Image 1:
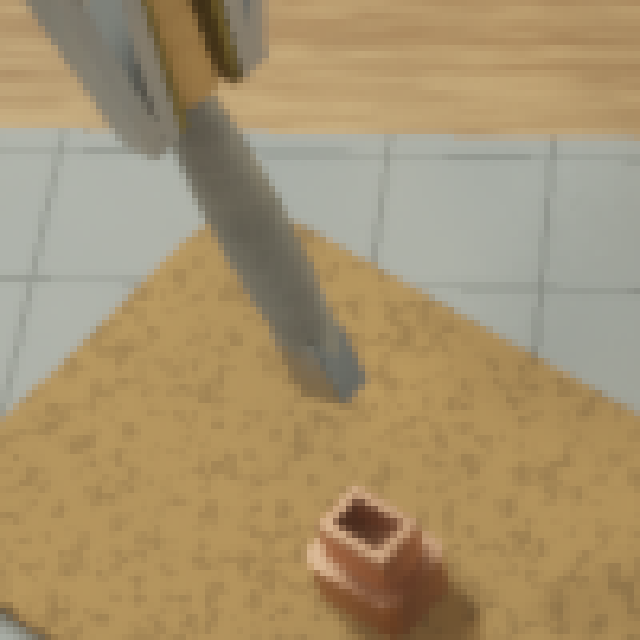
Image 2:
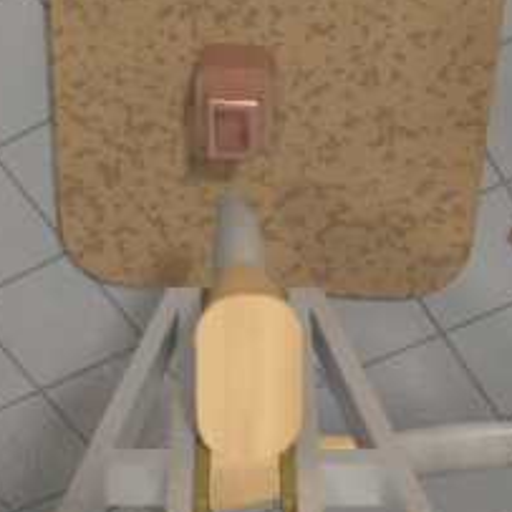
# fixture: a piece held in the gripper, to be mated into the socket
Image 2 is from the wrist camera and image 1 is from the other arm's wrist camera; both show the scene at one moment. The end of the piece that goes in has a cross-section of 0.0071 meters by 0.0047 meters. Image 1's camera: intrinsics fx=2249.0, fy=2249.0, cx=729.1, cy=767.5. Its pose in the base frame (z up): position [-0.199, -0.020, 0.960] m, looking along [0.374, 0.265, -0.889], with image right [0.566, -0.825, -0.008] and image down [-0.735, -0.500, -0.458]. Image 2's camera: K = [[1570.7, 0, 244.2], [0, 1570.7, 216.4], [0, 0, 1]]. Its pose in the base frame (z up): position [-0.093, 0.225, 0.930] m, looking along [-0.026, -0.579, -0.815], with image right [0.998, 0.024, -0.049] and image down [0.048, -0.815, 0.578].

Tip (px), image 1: (336, 388)
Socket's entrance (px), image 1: (367, 523)
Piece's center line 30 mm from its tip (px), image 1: (215, 158)
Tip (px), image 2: (234, 219)
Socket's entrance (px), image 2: (231, 131)
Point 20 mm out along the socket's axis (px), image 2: (223, 209)
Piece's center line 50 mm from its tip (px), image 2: (244, 329)
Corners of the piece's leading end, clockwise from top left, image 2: (216, 193), (251, 192), (252, 244), (217, 244)
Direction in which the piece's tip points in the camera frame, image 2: [-0.03, -0.23, 0.97]
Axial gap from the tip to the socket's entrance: 24 mm
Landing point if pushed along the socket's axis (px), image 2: (243, 125)
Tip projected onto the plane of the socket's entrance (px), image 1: (368, 509)
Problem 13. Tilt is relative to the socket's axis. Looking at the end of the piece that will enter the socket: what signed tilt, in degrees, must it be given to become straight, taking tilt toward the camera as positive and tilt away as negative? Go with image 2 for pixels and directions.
22.5°
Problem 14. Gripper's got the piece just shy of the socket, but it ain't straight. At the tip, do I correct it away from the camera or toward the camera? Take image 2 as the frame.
Toward
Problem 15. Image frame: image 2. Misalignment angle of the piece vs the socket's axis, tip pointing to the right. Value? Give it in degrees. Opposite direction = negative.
-2.3
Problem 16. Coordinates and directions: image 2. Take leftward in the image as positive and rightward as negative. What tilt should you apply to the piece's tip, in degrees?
-2.3°
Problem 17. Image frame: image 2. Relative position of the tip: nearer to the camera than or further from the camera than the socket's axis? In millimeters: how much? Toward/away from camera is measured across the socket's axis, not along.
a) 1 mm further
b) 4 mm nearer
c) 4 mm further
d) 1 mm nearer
d
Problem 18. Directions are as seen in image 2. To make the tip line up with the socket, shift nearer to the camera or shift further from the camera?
Further
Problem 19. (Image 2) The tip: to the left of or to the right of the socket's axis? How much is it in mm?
Right, 2 mm
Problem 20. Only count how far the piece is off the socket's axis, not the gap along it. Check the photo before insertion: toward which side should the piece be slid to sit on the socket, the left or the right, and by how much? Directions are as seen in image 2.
The left, 2 mm
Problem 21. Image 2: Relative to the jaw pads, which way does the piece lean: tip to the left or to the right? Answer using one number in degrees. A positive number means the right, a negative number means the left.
-1.6
